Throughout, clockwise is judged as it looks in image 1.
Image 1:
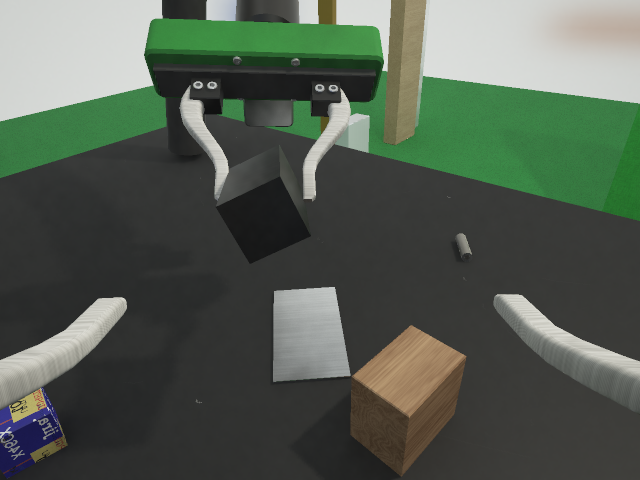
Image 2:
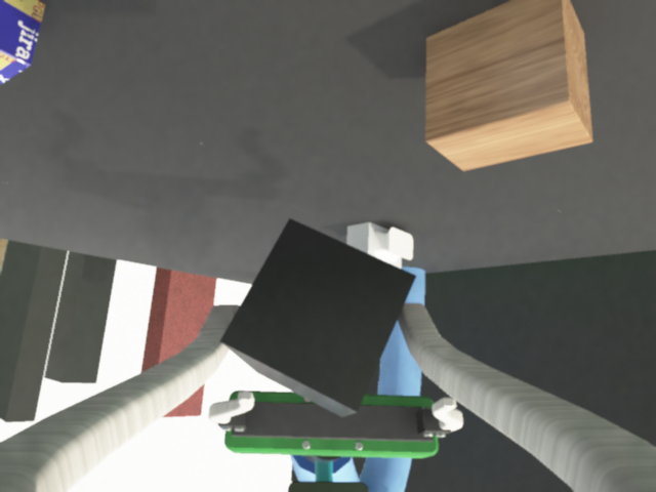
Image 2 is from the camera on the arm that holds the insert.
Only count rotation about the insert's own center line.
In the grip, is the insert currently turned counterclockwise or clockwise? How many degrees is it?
27 degrees counterclockwise
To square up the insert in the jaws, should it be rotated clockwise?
Yes
